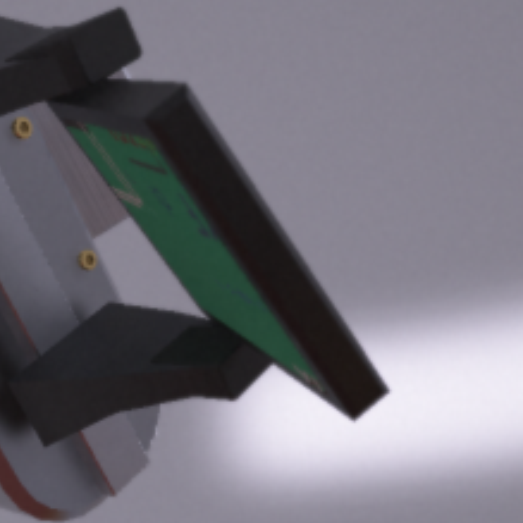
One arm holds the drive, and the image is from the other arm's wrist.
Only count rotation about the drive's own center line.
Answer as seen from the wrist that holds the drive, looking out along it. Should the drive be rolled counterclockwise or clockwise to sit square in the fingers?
counterclockwise
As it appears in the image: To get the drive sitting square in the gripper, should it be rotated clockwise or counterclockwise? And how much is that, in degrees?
clockwise, 11°
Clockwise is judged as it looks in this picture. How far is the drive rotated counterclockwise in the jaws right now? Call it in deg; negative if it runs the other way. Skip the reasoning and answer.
+11
